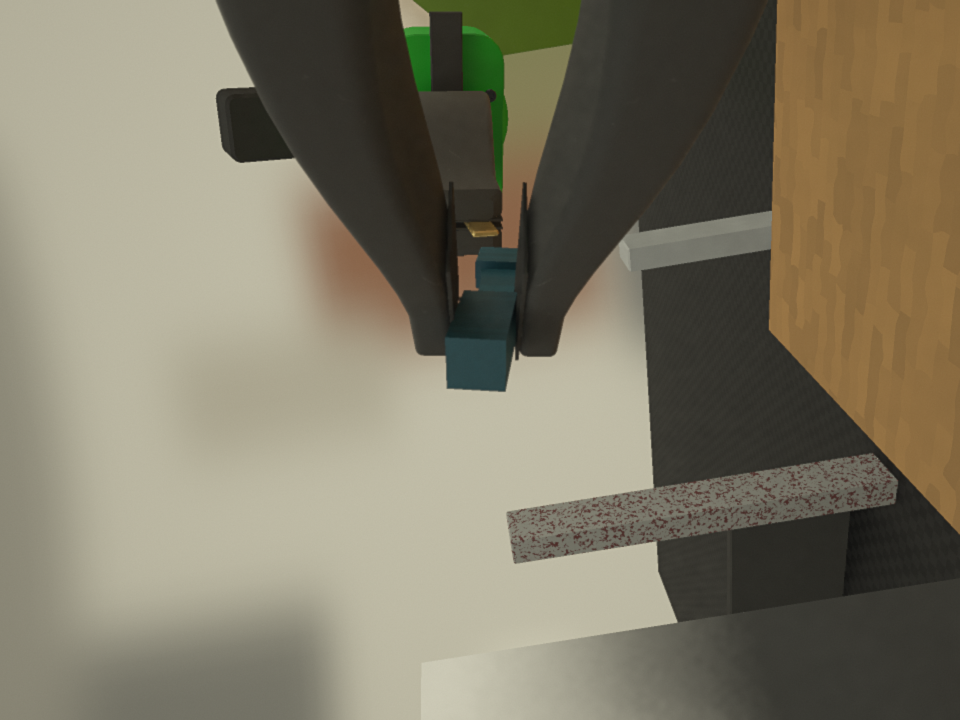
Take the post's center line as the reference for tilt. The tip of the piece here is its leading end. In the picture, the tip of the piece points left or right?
right

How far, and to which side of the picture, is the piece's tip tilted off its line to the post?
20° to the right

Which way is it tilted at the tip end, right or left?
right
